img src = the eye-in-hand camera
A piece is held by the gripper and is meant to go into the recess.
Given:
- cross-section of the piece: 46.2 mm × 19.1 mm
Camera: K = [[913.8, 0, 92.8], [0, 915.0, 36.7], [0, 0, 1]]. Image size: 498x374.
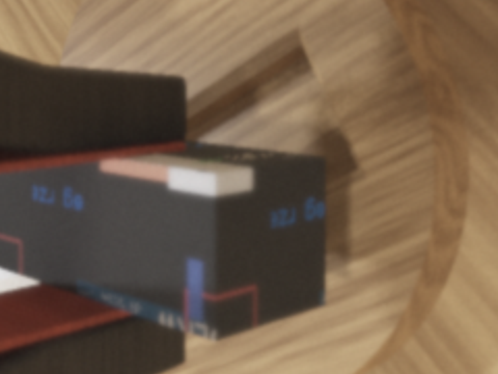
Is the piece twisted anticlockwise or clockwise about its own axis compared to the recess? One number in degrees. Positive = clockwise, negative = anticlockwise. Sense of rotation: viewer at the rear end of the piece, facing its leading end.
29
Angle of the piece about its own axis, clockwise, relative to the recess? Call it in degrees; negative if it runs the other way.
29
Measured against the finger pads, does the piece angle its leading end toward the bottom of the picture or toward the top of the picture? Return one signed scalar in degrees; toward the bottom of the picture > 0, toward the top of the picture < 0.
0
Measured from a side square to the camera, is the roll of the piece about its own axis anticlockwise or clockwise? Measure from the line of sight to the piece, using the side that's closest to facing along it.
clockwise
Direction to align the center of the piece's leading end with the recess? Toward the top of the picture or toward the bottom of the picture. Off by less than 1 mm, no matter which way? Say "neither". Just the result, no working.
up
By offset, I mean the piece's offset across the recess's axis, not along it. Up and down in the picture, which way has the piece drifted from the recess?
Down
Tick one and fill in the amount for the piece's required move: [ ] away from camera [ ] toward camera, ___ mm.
Away from camera, 5 mm
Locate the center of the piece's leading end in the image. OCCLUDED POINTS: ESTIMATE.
(194, 205)
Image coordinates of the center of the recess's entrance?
(213, 167)
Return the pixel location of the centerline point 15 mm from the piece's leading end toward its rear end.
(119, 219)
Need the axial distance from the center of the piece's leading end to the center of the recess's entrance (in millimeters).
12
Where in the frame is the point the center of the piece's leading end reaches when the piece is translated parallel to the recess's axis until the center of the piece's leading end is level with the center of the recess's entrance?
(245, 196)
